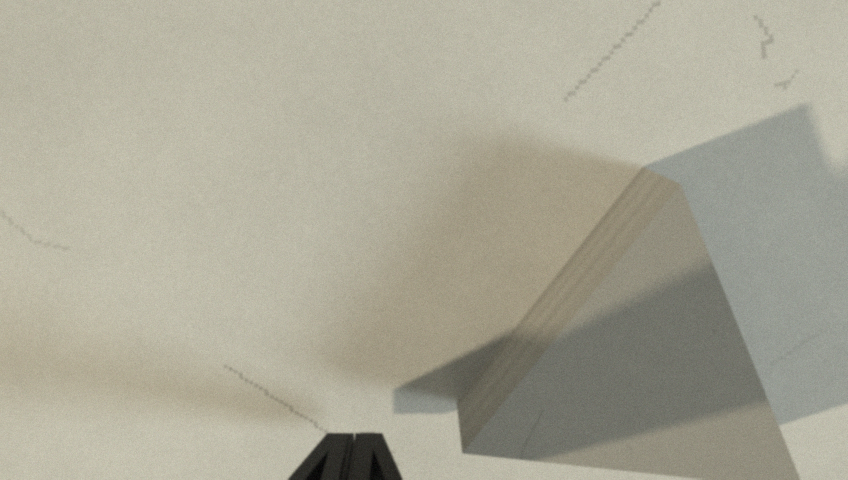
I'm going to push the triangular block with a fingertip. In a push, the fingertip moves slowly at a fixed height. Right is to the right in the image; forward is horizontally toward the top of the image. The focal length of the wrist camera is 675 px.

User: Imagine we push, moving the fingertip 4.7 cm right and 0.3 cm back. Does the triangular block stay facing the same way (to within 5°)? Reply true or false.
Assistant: true

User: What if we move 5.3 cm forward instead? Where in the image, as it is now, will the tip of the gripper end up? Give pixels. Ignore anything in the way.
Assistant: [344, 94]

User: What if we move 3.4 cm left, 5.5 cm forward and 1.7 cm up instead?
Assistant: [7, 77]
